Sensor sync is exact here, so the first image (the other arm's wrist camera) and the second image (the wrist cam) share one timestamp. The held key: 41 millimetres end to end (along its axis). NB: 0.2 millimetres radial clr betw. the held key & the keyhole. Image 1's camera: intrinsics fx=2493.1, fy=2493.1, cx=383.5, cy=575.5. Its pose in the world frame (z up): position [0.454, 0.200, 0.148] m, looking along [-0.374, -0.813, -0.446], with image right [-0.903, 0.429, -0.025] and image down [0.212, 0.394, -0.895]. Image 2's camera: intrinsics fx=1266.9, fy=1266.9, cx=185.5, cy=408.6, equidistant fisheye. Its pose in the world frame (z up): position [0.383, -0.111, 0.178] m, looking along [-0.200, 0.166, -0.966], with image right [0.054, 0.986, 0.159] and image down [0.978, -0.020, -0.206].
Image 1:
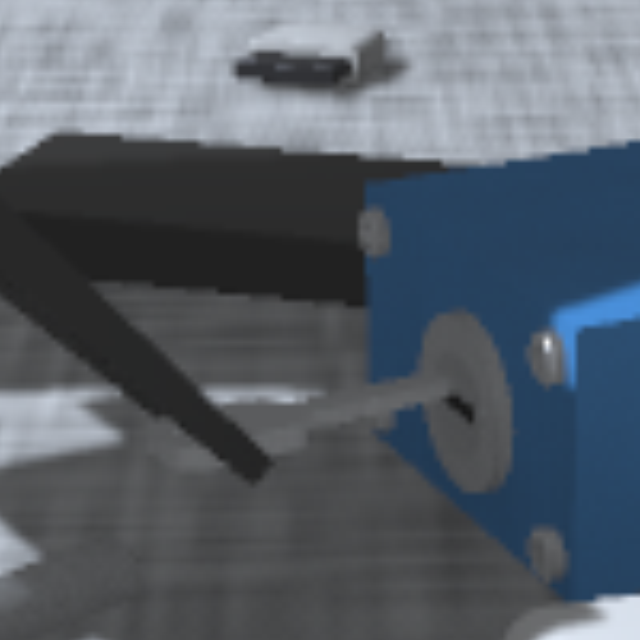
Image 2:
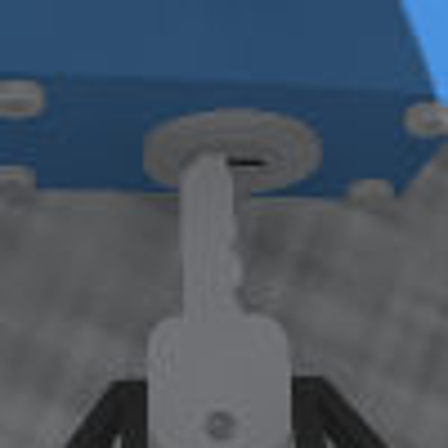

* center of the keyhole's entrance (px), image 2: (231, 162)
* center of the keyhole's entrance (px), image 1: (458, 404)
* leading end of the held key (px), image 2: (213, 157)

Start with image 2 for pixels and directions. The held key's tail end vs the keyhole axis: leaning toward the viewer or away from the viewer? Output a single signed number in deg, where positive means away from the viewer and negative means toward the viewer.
2
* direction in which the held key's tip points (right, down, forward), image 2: [-0.02, -0.98, 0.18]
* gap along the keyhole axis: 0.2 mm

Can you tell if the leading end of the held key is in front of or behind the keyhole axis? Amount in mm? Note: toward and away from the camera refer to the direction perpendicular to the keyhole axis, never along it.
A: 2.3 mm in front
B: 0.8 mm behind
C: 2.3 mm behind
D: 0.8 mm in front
A
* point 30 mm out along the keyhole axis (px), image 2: (239, 374)
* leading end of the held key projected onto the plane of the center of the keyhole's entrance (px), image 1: (448, 384)
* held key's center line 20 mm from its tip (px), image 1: (309, 415)
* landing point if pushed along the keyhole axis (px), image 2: (213, 156)
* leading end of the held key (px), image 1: (447, 384)

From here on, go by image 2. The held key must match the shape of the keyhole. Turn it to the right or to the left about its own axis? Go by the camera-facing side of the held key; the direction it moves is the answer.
right

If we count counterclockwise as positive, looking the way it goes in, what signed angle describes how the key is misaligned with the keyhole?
10°

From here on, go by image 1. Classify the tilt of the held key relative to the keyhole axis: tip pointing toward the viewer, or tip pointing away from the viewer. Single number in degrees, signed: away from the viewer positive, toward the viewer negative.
-1

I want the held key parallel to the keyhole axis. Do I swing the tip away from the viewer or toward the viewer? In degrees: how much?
1 degree away

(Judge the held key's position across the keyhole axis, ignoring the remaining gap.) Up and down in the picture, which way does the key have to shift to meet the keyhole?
Down

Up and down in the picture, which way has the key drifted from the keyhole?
Up
